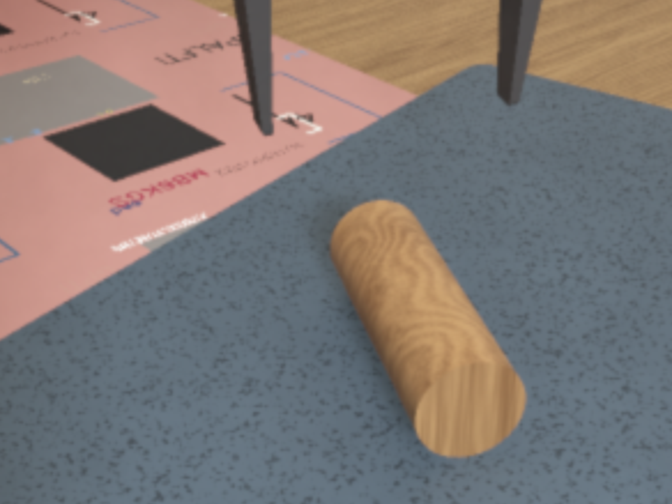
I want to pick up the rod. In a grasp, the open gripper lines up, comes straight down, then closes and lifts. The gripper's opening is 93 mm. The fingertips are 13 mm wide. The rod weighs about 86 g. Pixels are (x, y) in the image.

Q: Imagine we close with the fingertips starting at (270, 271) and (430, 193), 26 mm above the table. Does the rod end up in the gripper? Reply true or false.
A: false
